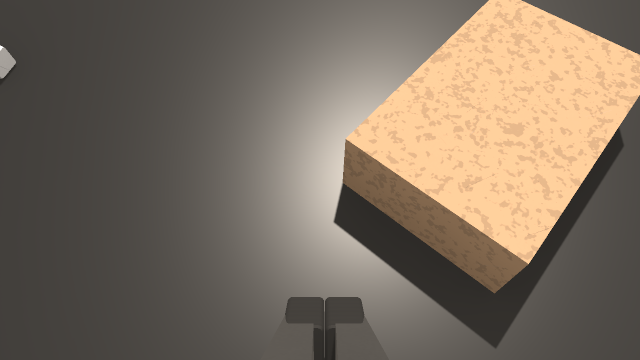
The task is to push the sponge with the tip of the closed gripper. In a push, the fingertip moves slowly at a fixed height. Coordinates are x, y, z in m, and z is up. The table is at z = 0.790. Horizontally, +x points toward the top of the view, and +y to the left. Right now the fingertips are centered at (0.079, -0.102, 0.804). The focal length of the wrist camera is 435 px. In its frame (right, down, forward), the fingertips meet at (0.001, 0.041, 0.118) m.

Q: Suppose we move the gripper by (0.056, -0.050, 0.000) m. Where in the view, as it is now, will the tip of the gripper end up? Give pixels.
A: (472, 156)

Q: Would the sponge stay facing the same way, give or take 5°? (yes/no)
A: yes

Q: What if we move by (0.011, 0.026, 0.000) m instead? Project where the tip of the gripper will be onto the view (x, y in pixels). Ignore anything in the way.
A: (234, 288)
